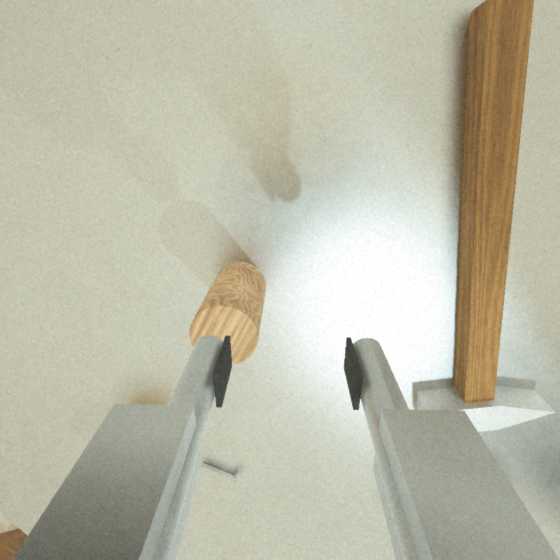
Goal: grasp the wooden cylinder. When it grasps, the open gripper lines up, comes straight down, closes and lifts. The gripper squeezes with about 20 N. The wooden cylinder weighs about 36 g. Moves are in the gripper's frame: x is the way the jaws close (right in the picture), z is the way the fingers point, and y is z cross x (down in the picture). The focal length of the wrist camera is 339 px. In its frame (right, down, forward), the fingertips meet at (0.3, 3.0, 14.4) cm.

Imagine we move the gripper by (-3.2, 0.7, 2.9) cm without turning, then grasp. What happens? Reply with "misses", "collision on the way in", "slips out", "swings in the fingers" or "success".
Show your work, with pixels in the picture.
Open fingertips: (179, 328) and (272, 329)
Their height above the table: 5.8 cm
Way in: clear.
The fingers overlap it by 0.5 cm from their tips.
Width at the pads: 3.4 cm
Once gripped, the pads press on it head-on.
Weight: about 36 g
Center of mass: (233, 307), 0.2 cm horizontally from the middle of where it's gripped
The pads can hold that.
Answer: success
